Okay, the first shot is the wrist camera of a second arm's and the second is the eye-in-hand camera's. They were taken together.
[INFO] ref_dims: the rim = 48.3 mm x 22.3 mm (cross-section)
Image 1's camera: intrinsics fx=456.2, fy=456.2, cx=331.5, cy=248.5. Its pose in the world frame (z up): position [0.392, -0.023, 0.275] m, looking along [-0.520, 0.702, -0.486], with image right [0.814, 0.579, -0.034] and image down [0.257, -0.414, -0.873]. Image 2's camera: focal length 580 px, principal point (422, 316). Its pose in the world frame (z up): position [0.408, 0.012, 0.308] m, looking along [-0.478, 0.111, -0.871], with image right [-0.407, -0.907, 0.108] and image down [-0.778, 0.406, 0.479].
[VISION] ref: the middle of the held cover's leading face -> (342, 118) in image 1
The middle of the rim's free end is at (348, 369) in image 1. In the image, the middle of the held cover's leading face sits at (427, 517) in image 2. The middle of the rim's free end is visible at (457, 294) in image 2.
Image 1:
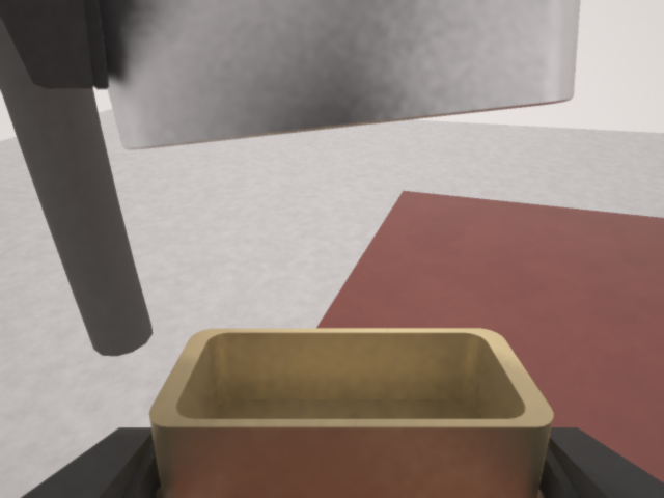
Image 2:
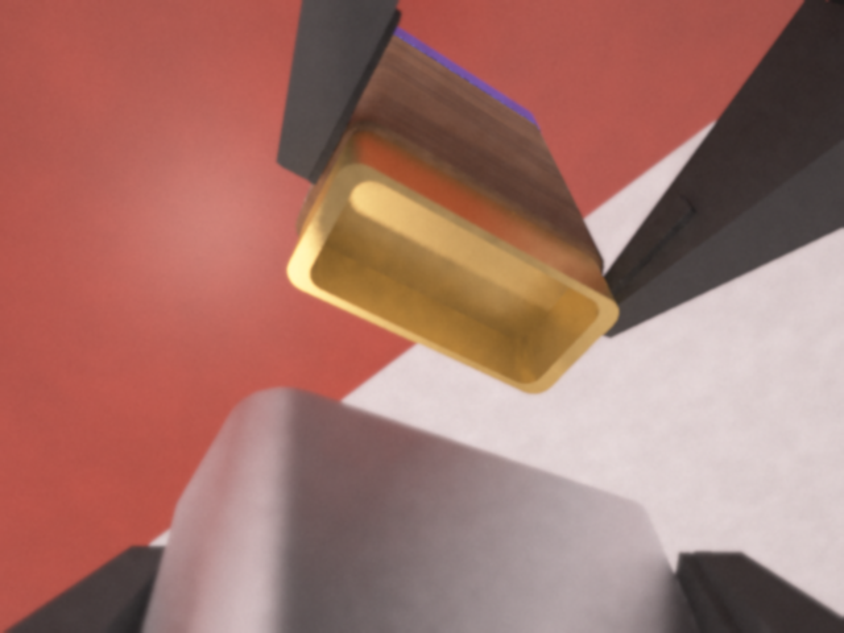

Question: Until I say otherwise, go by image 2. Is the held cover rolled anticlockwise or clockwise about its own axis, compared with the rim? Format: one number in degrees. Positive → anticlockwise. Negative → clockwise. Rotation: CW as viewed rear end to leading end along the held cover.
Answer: -1
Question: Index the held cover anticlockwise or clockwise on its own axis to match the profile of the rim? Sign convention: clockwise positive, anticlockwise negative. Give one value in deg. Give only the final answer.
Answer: -1
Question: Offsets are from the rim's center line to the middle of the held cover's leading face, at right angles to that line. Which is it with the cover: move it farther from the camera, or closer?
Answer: Move it closer to the camera, 9.4 mm.
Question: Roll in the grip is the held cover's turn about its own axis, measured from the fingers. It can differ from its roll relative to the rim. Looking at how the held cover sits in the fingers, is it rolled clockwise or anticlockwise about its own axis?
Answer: clockwise
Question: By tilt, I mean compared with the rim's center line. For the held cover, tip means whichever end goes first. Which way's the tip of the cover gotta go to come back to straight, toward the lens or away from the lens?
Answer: Away
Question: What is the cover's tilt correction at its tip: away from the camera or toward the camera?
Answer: The tip needs 3° away from the camera.
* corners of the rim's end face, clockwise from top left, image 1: (195, 328), (497, 328), (564, 427), (139, 427)
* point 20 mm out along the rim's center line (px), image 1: (350, 229)
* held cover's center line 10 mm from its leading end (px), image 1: (334, 36)
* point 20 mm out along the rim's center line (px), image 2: (464, 384)
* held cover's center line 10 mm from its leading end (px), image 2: (437, 603)
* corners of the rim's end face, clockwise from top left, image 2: (347, 154), (627, 309), (539, 399), (280, 279)
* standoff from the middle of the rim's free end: 0.0324 m
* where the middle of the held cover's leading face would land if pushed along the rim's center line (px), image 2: (426, 344)
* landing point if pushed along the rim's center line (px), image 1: (340, 329)
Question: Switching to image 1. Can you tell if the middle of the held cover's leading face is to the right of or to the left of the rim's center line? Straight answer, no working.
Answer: left
